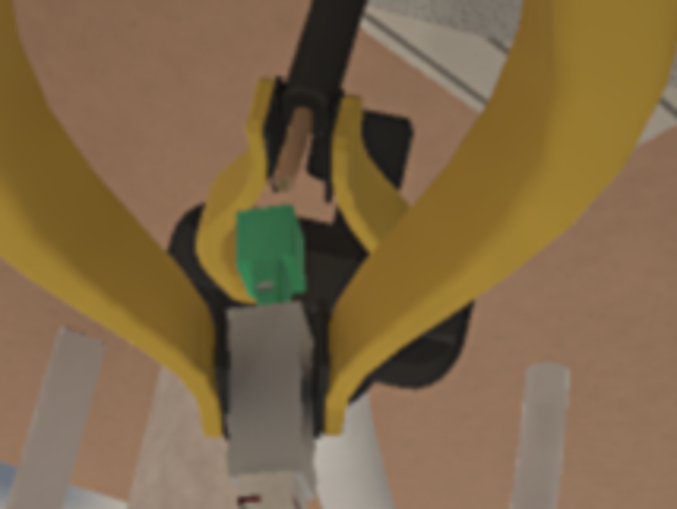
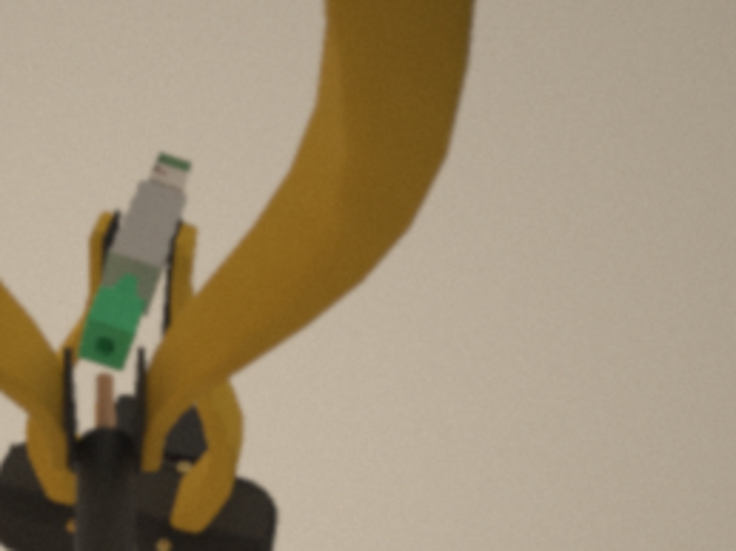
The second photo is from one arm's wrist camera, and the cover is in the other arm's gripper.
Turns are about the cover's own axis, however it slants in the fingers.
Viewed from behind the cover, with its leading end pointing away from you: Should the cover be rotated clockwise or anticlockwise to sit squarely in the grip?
Clockwise
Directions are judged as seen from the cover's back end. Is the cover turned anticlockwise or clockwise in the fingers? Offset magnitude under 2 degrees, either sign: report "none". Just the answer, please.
Anticlockwise
